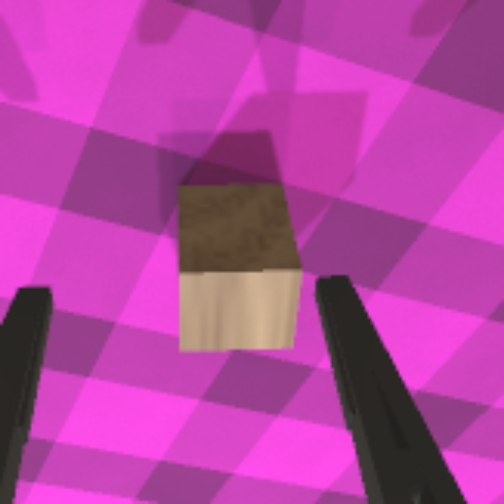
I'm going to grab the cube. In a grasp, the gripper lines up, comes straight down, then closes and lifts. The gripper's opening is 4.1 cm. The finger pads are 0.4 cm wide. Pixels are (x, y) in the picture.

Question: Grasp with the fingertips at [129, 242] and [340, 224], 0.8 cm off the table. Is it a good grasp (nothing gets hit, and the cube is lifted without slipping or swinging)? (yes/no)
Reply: yes
